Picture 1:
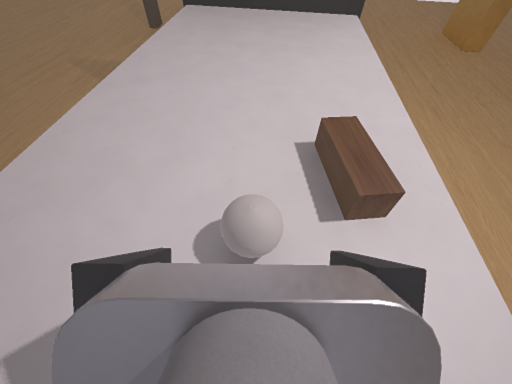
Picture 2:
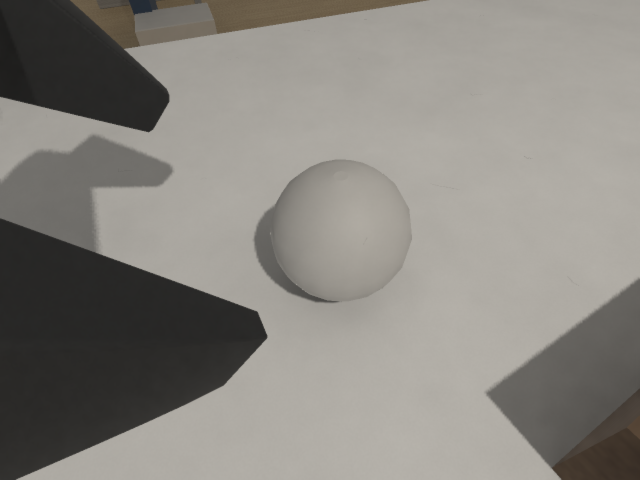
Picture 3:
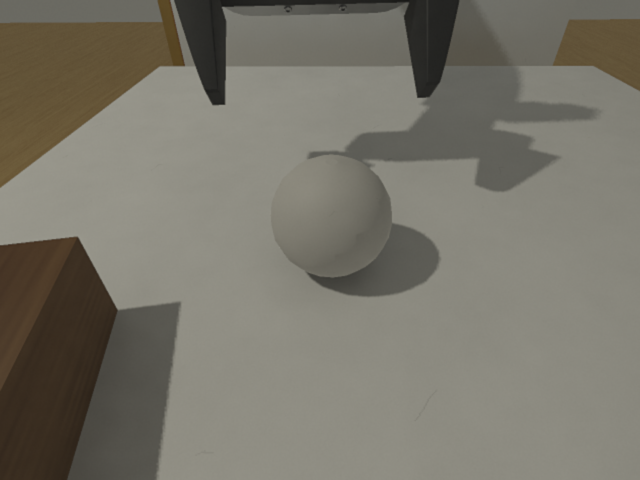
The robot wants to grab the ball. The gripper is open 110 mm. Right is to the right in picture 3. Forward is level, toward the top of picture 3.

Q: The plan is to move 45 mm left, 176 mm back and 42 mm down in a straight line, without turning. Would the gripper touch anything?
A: Yes
